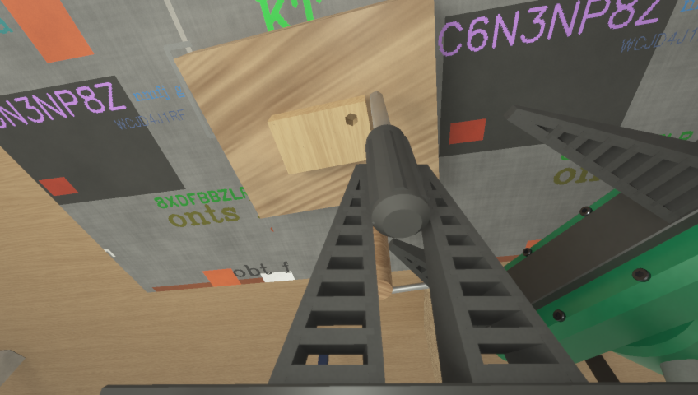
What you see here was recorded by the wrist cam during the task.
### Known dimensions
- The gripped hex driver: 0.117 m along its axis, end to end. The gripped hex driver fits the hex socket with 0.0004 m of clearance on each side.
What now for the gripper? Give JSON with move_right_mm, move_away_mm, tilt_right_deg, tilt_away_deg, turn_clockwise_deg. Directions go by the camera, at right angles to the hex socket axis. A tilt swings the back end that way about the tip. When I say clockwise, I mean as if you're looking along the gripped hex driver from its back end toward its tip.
{"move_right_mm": -17.0, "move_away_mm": 14.6, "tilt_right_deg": 0, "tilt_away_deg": 0, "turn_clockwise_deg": -13}
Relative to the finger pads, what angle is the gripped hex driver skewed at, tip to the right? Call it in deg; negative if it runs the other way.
1.2
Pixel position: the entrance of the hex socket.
[351, 119]
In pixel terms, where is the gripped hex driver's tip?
[376, 97]
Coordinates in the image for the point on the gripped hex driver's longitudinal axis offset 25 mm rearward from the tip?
[378, 111]
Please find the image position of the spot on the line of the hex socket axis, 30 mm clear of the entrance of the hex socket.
[351, 139]
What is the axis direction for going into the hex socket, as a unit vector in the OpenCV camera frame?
[0.01, -0.60, 0.80]
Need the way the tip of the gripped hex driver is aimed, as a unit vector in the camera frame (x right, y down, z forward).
[0.01, -0.60, 0.80]
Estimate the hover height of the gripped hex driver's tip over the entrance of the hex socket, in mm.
4.2
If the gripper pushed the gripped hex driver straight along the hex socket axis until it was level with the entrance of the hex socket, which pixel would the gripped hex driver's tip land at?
[375, 95]
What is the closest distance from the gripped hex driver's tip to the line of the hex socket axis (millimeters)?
22.4
